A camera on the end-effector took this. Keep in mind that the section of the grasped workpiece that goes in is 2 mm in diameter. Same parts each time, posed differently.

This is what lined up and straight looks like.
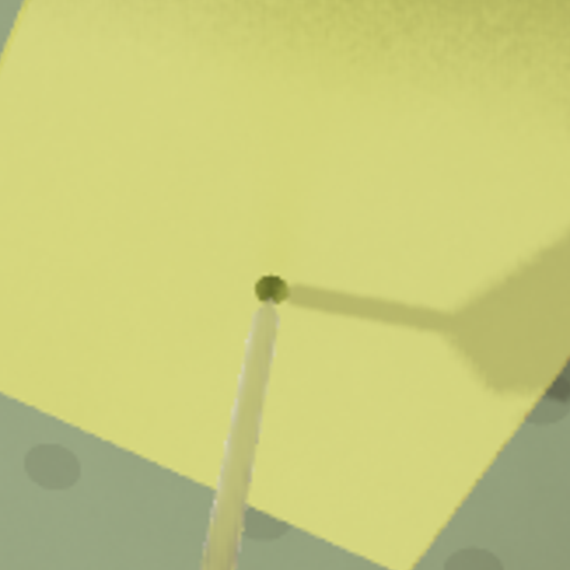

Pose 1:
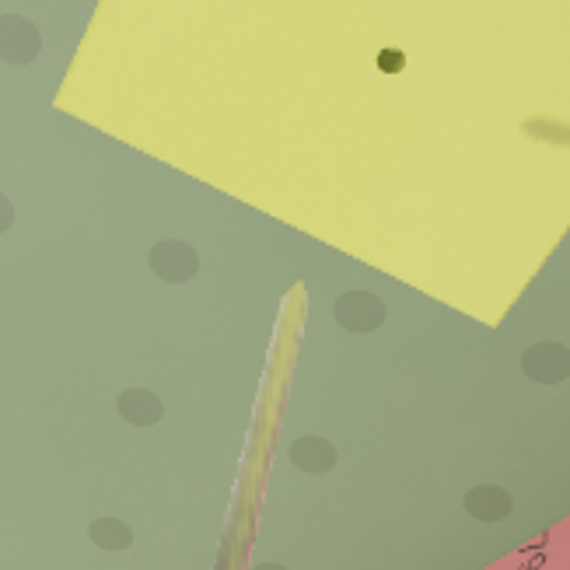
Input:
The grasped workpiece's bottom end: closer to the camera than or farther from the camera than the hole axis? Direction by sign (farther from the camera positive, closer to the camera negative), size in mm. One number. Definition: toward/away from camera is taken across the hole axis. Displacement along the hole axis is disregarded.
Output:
3
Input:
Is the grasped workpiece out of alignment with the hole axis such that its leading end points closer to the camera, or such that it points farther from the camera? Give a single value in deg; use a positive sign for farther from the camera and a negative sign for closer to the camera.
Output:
0.0
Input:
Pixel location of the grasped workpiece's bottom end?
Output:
(300, 281)
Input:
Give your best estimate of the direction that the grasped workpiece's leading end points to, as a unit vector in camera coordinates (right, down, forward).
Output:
[0.21, -0.59, 0.78]

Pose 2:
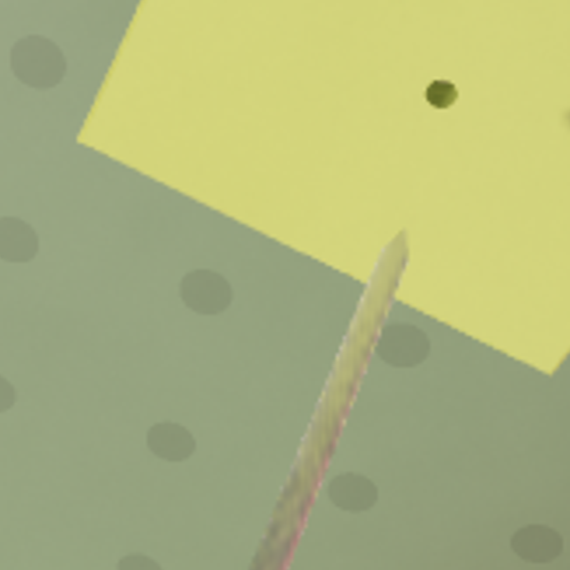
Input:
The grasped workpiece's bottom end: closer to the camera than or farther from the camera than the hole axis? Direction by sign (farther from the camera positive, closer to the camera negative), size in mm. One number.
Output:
-1
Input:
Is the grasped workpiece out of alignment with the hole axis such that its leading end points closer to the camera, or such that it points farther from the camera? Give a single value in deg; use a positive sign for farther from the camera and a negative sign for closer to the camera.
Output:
-6.6
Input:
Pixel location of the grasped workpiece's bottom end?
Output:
(404, 230)
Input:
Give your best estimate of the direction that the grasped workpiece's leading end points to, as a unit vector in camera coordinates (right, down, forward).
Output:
[0.35, -0.65, 0.67]

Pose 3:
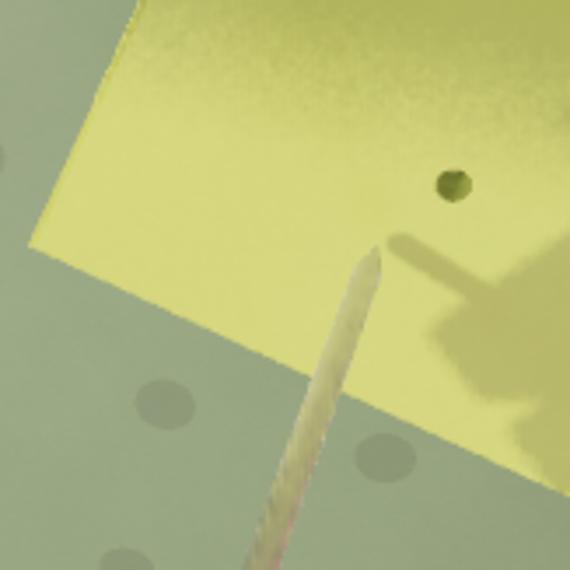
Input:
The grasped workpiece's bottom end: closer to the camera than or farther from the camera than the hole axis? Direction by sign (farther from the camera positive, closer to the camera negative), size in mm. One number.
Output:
4
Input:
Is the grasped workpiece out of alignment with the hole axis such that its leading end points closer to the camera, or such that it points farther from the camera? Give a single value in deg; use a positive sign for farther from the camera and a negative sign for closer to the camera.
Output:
-6.4
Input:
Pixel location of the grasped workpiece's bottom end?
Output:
(376, 247)
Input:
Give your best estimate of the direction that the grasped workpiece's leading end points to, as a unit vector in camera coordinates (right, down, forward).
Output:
[0.31, -0.63, 0.71]

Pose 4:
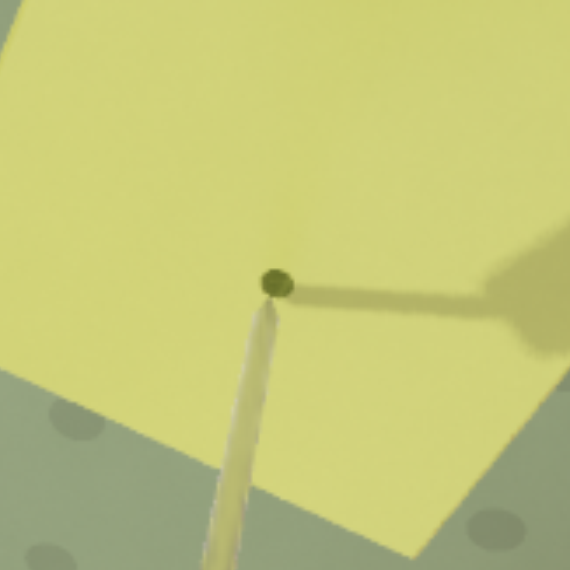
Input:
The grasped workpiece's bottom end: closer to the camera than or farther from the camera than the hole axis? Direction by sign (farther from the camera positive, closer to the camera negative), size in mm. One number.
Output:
1
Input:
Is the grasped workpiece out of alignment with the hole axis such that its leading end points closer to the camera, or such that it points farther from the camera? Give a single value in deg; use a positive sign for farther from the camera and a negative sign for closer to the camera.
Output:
5.1
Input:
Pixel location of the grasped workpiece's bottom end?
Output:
(269, 298)
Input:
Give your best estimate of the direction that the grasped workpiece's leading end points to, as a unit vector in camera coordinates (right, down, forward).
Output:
[0.16, -0.56, 0.81]

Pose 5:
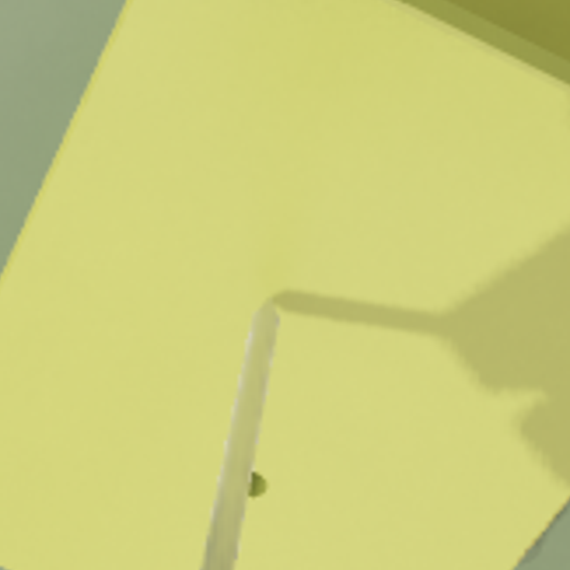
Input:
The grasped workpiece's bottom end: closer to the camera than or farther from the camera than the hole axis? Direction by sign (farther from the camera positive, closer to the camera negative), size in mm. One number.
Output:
-18
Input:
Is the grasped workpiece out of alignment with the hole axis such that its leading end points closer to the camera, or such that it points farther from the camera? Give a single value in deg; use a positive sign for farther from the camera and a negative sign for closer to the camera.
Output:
0.0
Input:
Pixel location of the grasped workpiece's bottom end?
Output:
(269, 298)
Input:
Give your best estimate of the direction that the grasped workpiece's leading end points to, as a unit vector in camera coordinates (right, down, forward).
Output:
[0.16, -0.56, 0.81]

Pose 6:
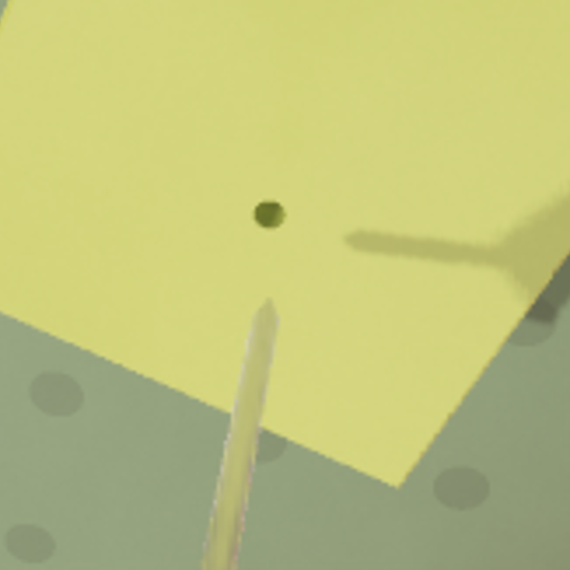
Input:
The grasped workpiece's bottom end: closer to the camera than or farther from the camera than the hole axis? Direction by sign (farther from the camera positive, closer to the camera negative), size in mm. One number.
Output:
1
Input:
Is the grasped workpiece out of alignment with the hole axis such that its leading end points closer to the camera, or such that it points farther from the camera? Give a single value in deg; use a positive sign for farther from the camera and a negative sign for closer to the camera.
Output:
1.7
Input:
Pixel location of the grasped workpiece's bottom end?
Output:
(269, 298)
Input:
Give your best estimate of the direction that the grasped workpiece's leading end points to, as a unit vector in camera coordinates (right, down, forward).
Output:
[0.16, -0.56, 0.81]

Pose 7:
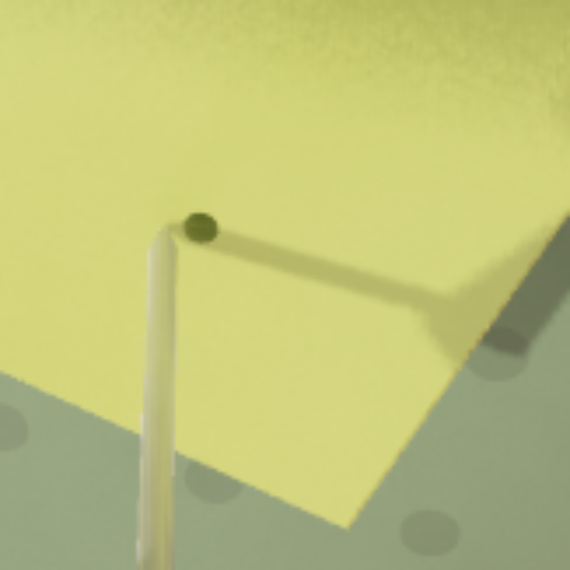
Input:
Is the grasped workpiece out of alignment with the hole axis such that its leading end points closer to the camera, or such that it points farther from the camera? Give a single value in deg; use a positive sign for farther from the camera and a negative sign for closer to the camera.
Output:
-2.9
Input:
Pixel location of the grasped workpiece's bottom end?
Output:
(164, 226)
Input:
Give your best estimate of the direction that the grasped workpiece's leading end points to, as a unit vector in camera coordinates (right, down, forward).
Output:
[0.03, -0.64, 0.77]
